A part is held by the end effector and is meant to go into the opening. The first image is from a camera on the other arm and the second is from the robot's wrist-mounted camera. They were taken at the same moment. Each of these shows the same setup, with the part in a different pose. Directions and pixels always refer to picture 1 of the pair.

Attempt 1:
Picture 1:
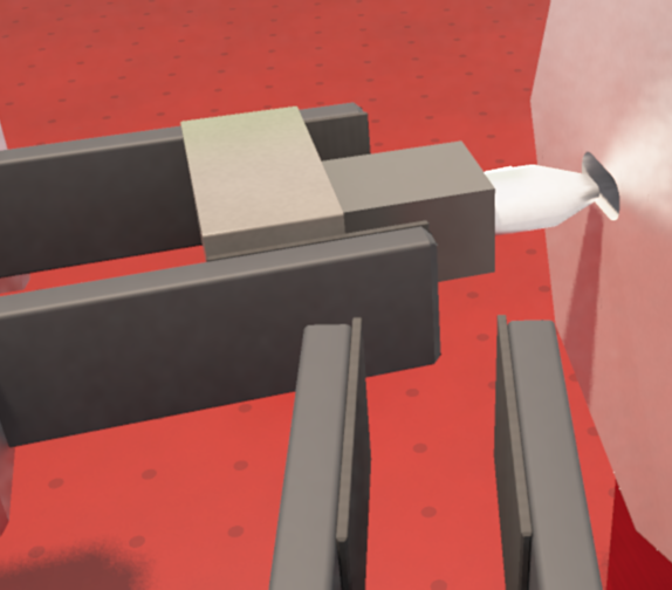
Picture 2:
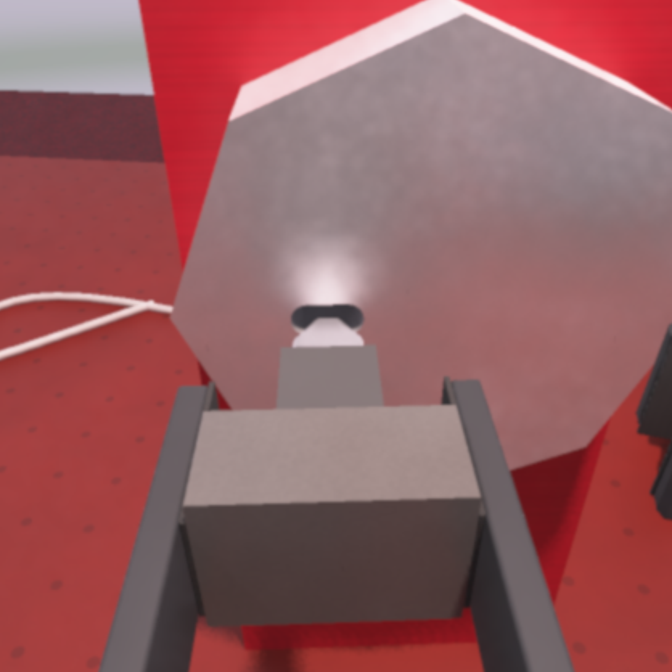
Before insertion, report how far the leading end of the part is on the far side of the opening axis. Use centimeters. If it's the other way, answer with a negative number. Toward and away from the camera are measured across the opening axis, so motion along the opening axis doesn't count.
0.00
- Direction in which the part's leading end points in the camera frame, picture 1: [0.96, -0.17, 0.23]

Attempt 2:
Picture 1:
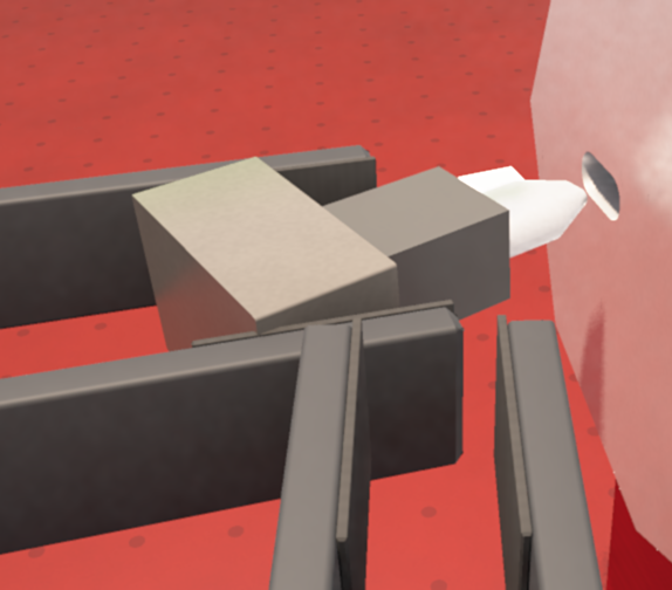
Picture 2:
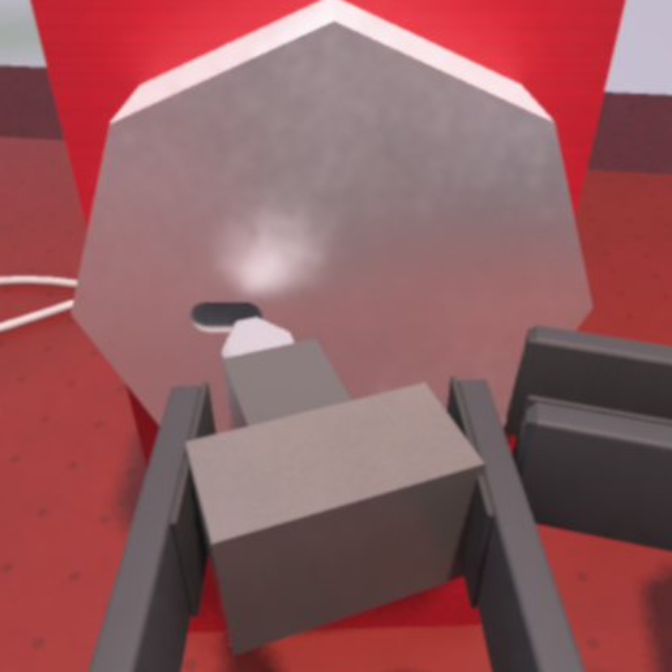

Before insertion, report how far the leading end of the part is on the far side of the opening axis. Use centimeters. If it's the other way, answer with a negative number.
-0.53
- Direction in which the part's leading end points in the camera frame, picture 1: [0.82, -0.34, 0.47]

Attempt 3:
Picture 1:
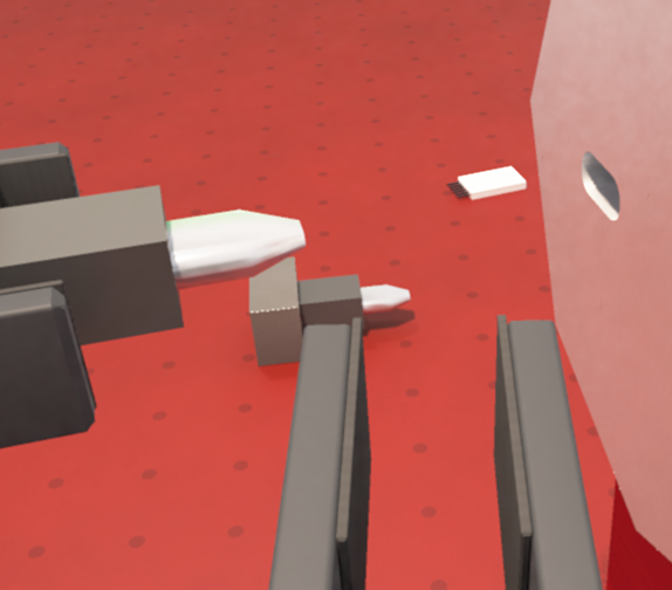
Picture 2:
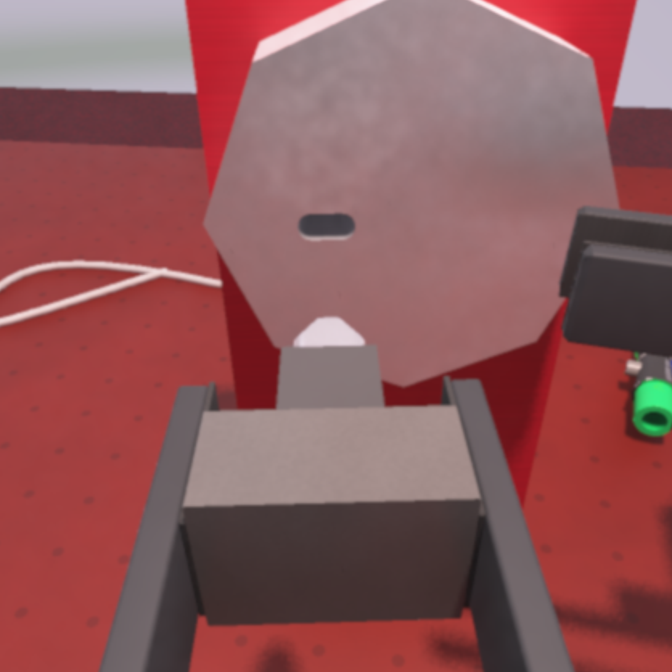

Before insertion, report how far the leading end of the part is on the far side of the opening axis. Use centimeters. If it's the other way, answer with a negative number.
0.00
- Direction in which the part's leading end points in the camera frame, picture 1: [0.96, -0.17, 0.22]
